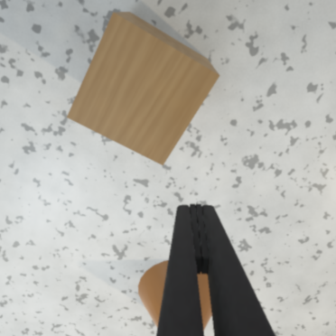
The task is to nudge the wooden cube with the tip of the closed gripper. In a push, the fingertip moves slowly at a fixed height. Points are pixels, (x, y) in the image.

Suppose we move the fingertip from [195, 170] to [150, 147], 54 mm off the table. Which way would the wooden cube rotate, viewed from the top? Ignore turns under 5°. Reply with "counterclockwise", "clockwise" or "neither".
clockwise
